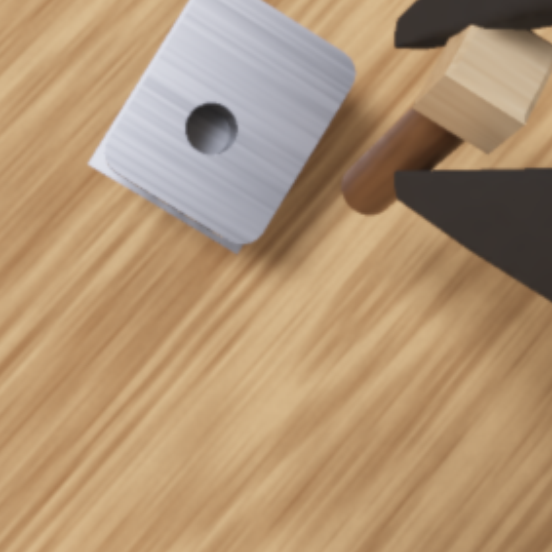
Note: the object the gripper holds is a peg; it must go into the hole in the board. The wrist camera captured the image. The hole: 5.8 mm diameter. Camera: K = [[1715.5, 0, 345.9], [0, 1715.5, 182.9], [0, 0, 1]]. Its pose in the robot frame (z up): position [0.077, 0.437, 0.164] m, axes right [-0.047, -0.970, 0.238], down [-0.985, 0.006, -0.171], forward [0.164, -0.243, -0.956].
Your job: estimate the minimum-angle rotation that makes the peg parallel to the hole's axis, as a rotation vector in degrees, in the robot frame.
[-9, -16, 0]

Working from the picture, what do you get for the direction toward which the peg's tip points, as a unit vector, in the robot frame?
[-0.11, 0.06, -0.99]

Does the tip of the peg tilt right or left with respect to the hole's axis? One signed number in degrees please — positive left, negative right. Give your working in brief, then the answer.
Tip at [367, 189]
30 mm back along its center line: [476, 88]
If it were straight, that would be at [423, 190]
The difference has a component of 56.7 px right
At about 12.0 px/mm, that's 56.7 / 12.0 = 4.7 mm
Its back end leans asin(4.7 / 30) = 9° that way, so its tip points left
Final answer: 9

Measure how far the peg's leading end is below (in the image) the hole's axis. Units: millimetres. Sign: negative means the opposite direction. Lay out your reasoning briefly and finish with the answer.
Tip at [367, 189], hole at [211, 128]
Gap along the axis ≈ 20.9 mm
Pushed straight in, it lands at [339, 188]
Its miss has a component of 59.4 px down in the image
Scale that way ≈ 9.09 px/mm
Offset = 59.4 / 9.09 = 6.5 mm
Final answer: 6.5

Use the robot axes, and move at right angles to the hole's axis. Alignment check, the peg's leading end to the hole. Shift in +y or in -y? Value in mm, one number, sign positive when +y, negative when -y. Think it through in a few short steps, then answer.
Move right ≈ -14.1 mm, along [-0.02, -0.99, 0.10]
Move down in the image ≈ -6.5 mm, along [-0.99, 0.01, -0.17]
y: -14.1 × -0.99 + -6.5 × 0.01 = 13.9 mm
Final answer: 13.9

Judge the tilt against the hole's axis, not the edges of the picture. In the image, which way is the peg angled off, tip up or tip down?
Tip down

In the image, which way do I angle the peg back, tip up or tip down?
Tip up

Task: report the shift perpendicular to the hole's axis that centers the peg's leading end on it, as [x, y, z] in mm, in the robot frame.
[6.8, 14.0, -0.4]
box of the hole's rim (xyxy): [185, 102, 237, 154]
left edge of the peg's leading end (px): [341, 187]
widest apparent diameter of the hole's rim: 53 px
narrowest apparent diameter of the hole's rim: 52 px
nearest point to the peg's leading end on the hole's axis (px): [224, 121]
